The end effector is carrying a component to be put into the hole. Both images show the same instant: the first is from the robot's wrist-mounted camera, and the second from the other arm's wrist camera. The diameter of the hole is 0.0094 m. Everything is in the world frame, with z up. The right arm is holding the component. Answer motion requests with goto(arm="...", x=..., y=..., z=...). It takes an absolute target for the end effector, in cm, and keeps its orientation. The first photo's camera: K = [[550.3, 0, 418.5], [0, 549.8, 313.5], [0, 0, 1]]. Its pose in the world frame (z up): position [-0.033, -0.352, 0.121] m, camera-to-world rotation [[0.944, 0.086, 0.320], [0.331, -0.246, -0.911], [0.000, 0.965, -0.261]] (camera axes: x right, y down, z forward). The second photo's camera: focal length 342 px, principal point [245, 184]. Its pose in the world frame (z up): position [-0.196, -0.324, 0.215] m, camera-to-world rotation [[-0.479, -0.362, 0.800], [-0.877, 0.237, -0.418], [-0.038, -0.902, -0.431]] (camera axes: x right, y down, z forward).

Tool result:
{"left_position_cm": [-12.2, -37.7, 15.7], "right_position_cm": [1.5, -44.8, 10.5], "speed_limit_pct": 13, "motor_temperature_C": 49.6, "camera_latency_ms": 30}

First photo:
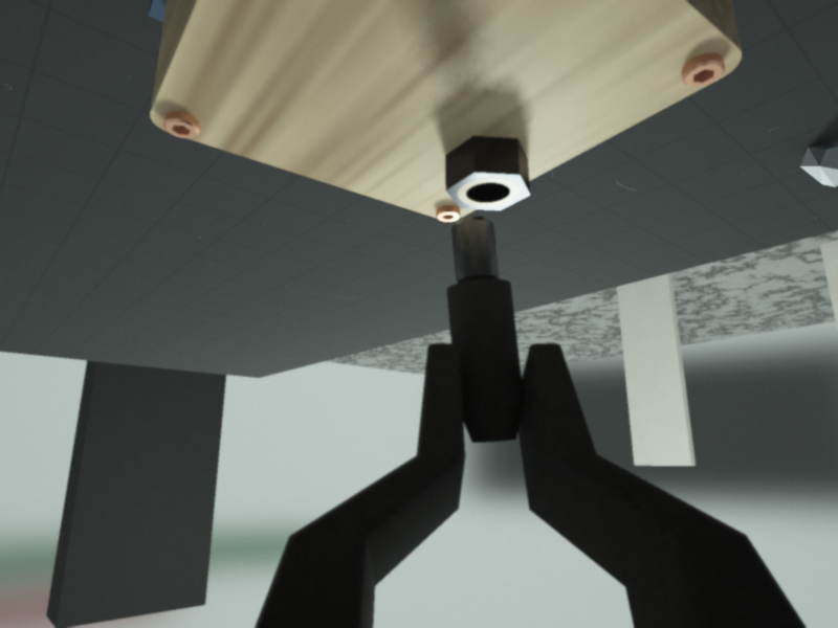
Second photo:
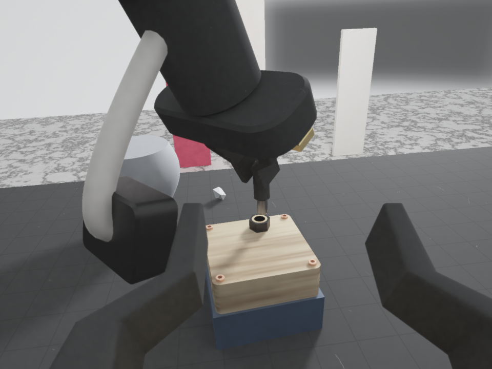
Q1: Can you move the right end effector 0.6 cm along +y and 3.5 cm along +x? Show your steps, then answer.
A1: Now at [1.5, -44.8, 10.5]
Move by [3.5, 0.6, 0.0]
x: 1.5 + 3.5 = 5.0
y: -44.8 + 0.6 = -44.2
z: 10.5 + 0.0 = 10.5
So: goto(arm="right", x=5.0, y=-44.2, z=10.5)
